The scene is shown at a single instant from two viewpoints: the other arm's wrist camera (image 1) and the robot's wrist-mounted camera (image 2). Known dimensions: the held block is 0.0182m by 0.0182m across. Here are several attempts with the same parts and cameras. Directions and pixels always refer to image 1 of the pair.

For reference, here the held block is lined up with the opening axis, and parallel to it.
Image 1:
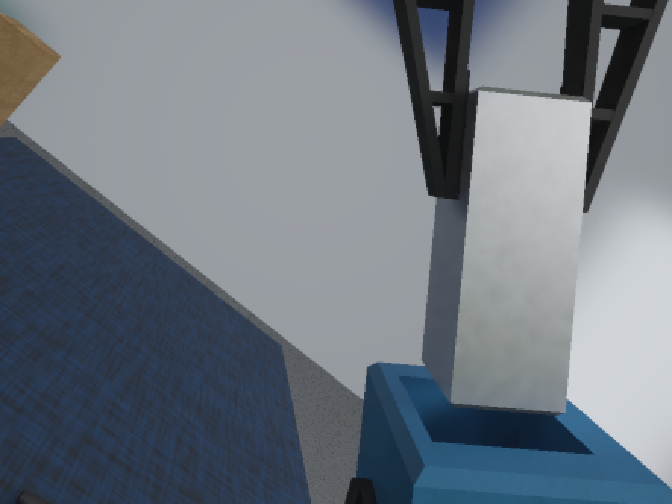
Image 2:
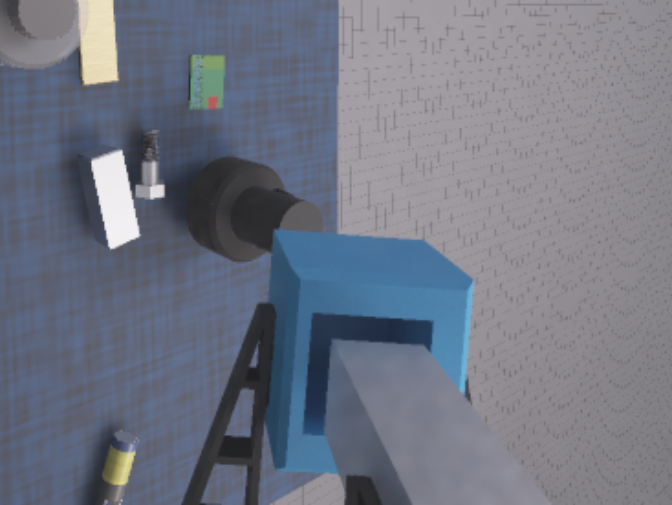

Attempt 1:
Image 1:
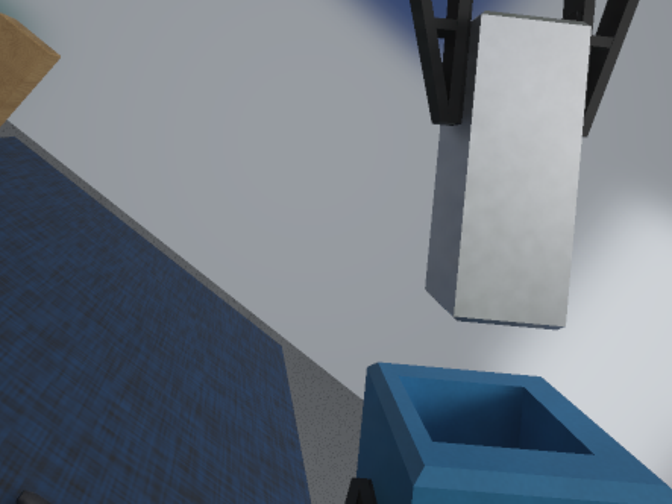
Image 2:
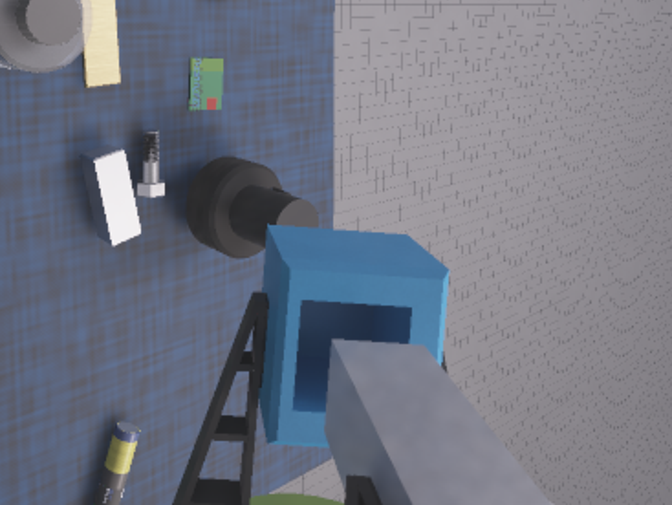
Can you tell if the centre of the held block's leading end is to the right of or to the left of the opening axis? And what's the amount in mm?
0.8 mm left
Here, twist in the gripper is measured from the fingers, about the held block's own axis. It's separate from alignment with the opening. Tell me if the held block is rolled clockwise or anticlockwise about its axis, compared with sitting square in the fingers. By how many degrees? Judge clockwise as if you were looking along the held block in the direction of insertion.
0.0°
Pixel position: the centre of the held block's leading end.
x=488, y=311
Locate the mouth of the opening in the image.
x=484, y=410
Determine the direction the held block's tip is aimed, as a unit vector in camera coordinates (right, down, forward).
[-0.10, 0.99, -0.03]

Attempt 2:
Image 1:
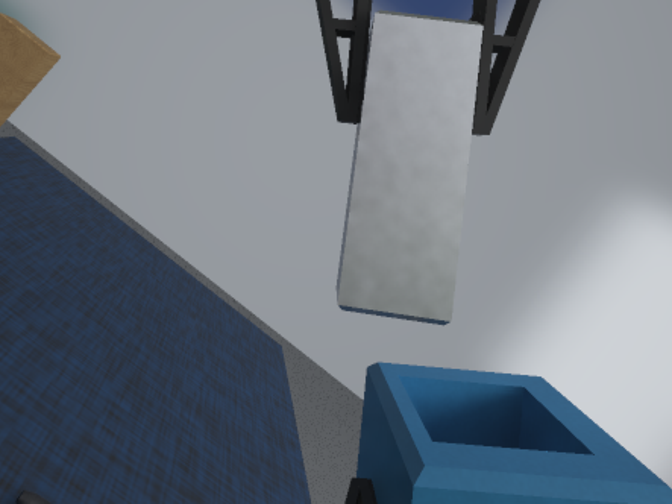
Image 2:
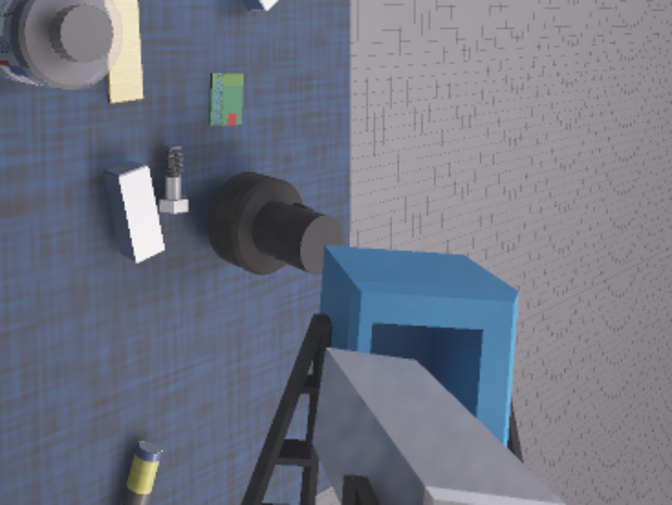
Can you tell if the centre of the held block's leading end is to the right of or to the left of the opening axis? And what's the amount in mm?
17.7 mm left
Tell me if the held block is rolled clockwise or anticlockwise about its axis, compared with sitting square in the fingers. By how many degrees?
5.0° clockwise
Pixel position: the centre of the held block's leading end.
x=387, y=308
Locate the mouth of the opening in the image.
x=484, y=410
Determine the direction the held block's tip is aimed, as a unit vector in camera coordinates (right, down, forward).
[-0.14, 0.99, -0.10]

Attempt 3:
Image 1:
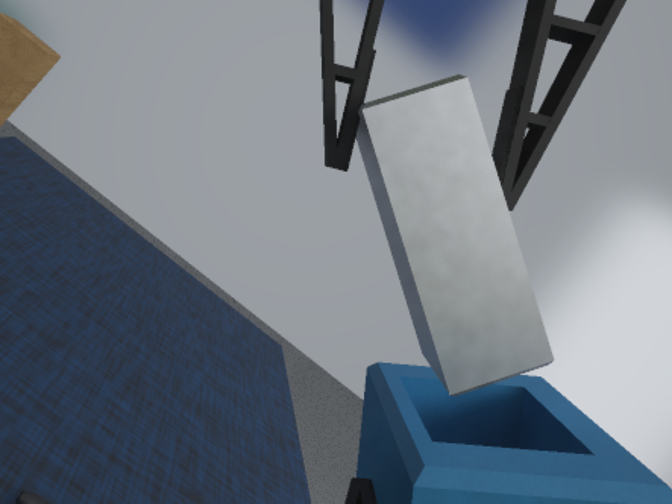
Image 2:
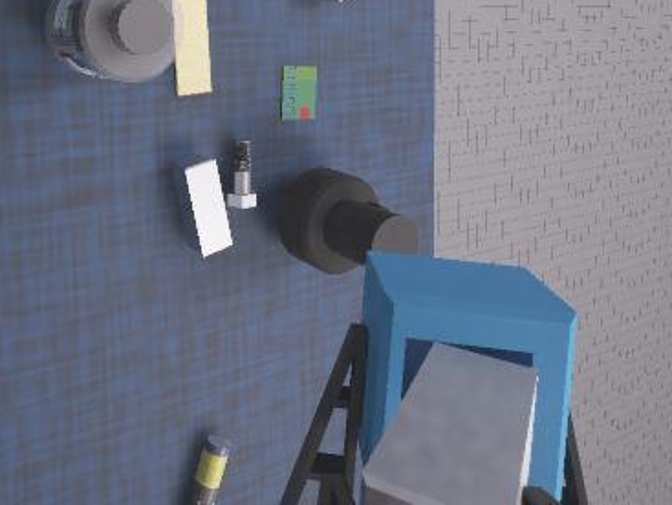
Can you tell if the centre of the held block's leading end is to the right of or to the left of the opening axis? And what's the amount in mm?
0.8 mm left
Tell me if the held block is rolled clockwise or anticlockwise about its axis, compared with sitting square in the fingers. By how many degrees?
0.4° anticlockwise
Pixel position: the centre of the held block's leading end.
x=484, y=361
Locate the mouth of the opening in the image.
x=484, y=410
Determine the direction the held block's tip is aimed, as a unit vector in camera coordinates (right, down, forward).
[0.29, 0.96, 0.00]
